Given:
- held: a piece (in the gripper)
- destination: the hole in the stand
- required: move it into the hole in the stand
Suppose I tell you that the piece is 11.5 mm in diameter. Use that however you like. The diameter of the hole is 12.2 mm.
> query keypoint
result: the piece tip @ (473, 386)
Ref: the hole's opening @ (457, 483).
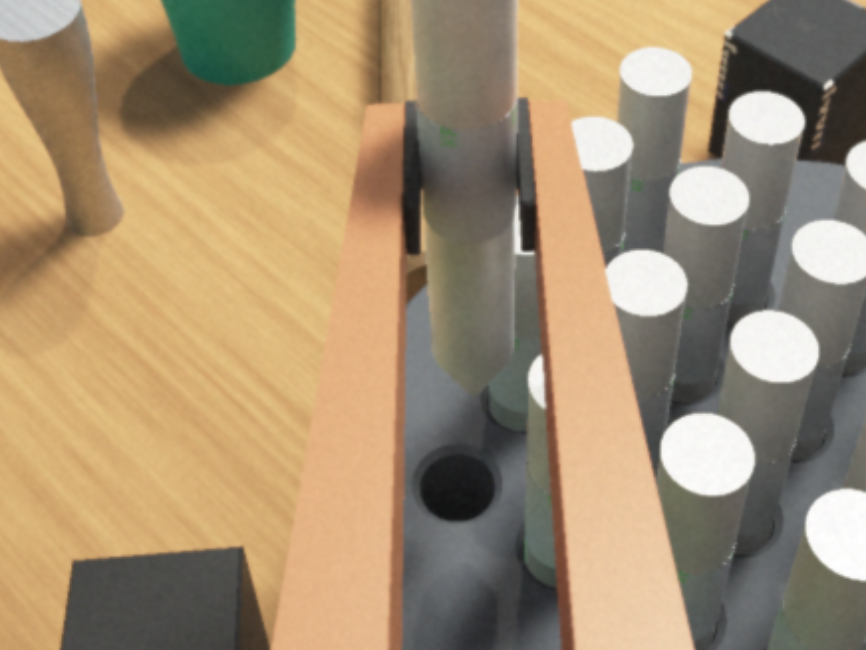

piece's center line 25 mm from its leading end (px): (471, 280)
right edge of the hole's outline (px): (495, 482)
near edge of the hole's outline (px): (458, 518)
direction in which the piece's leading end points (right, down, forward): [0.02, 0.71, 0.70]
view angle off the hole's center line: 31°
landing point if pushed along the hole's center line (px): (476, 485)
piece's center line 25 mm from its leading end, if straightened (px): (471, 277)
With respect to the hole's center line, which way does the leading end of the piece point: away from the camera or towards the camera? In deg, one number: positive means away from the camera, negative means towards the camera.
+1
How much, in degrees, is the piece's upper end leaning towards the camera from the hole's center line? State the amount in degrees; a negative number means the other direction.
+1
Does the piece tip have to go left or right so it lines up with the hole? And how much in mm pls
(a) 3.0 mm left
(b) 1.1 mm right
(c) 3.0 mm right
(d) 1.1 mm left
a
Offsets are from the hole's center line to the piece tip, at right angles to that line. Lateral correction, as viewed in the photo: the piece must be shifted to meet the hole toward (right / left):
Left
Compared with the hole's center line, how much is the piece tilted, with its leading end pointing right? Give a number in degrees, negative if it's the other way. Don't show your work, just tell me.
0
